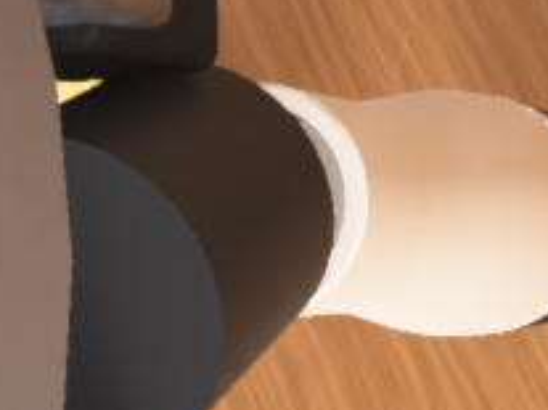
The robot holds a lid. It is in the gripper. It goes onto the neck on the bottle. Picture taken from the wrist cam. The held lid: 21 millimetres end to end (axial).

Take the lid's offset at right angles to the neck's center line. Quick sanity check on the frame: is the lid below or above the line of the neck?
Below
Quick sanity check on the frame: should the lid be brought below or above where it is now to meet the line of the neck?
Above
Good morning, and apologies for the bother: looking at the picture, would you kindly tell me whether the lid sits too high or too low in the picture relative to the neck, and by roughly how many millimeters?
Too low, by 0.7 mm
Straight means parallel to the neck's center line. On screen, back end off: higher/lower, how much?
Lower, 18°
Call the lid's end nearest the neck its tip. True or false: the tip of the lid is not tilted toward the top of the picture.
False
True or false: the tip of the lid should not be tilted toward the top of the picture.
True
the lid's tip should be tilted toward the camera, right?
yes
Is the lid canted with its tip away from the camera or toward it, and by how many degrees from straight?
Tip away from the camera, 3°
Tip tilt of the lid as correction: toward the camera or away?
As correction, the tip should be tilted 3° toward the camera.
